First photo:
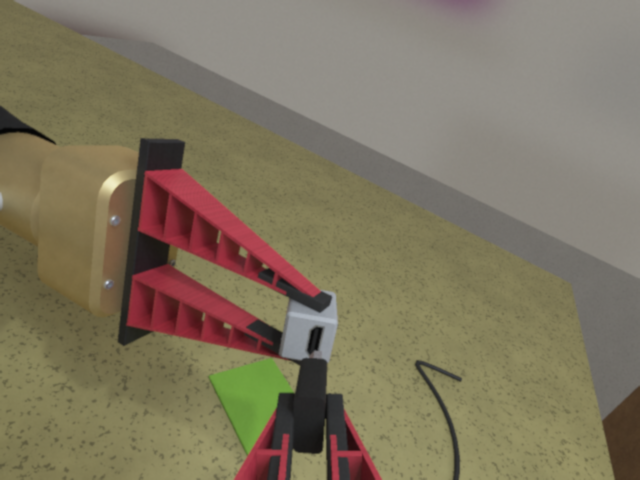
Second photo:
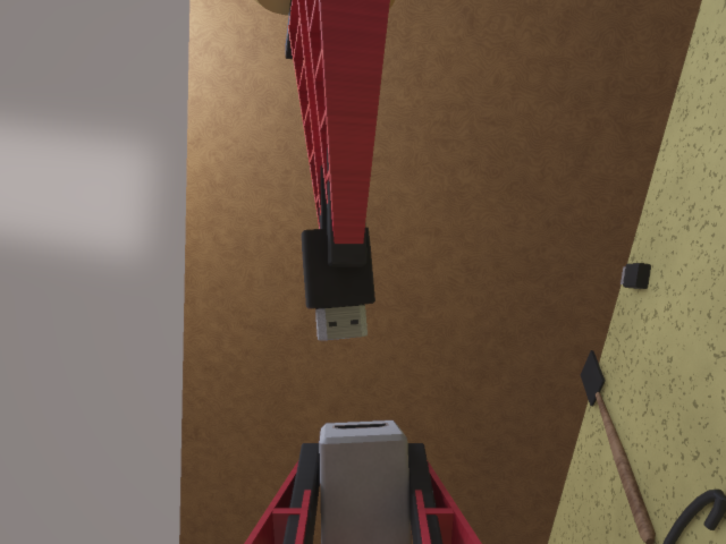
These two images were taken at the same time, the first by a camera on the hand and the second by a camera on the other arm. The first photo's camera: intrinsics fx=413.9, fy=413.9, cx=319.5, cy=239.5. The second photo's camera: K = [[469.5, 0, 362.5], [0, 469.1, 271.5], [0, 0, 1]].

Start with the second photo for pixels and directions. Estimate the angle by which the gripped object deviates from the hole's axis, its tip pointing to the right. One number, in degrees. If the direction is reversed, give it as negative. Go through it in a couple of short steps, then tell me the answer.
Tip at (343,338)
10 mm back along its center line: (340,302)
If it were straight, that would be at (342,302)
The difference has a component of 1.9 px to the left
At about 3.52 px/mm, that's 1.9 / 3.52 = 0.5 mm
Its tail end leans asin(0.5 / 10) = 3° that way, so its tip points to the right
So: 3
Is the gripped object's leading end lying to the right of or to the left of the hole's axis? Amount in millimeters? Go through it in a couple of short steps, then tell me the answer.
Tip at (343,338), hole at (360,426)
Gap along the axis ≈ 24.2 mm
Pushed straight in, it lands at (345,427)
Its miss has a component of 15.0 px to the left
Scale that way ≈ 3.63 px/mm
Offset = 15.0 / 3.63 = 4.1 mm
So: left, 4.1 mm
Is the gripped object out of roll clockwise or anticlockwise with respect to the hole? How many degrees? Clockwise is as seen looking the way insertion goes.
anticlockwise, 9 degrees
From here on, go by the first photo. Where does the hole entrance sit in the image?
(314,341)
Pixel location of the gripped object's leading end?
(315,368)
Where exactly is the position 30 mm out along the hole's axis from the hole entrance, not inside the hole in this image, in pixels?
(312,388)
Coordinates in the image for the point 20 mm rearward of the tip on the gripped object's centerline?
(311,402)
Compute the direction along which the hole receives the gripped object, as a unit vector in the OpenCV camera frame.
[0.00, -0.31, 0.95]
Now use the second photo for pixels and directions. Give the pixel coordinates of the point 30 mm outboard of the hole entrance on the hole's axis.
(357,317)
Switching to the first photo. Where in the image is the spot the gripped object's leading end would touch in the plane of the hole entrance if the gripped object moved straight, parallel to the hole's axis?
(316,332)
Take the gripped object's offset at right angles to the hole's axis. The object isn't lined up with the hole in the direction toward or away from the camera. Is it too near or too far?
Too near
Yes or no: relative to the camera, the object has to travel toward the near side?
No
